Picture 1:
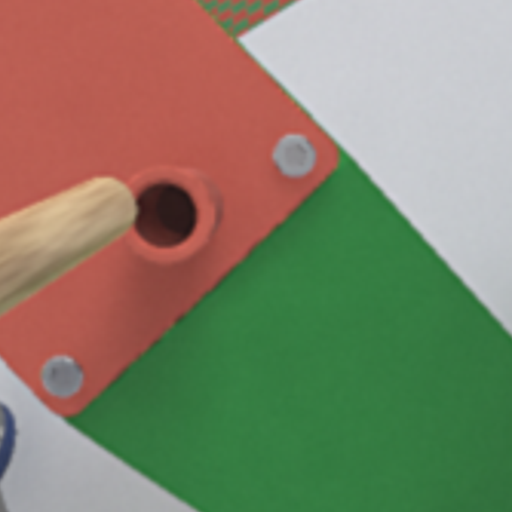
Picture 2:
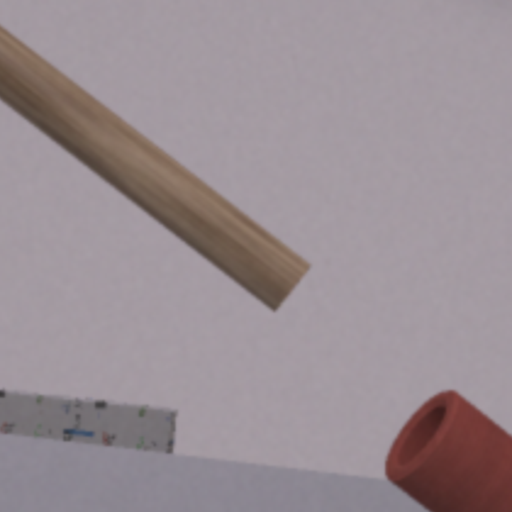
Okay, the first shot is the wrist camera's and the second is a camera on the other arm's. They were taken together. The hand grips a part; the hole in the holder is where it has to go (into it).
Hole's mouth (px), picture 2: (418, 432)

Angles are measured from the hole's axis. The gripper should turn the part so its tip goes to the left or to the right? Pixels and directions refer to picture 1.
So the tip goes to the left.

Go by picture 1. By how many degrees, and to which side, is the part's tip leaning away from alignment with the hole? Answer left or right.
8 degrees, right

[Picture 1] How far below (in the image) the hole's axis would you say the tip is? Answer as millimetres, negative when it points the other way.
-1.4
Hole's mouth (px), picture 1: (164, 215)
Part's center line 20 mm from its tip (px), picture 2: (137, 168)
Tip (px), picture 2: (293, 288)
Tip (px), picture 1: (105, 208)
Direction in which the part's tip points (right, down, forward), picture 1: [0.15, 0.02, 0.99]
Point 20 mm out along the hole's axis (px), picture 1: (145, 224)
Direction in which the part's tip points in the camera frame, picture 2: [0.79, 0.61, -0.04]

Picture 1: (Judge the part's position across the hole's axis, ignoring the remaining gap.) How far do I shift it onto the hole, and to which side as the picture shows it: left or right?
4.0 mm to the right

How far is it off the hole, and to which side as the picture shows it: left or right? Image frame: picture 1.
4.0 mm to the left
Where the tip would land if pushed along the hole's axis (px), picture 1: (129, 203)
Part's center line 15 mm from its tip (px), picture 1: (54, 236)
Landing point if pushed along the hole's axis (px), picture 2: (434, 400)

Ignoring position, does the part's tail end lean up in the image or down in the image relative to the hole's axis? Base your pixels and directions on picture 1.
Down

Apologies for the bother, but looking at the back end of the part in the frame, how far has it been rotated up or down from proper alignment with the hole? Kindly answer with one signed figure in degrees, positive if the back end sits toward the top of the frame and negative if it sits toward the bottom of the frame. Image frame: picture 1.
-7°
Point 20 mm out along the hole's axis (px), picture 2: (265, 313)

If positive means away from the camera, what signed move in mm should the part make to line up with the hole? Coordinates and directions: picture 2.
-2.2 mm
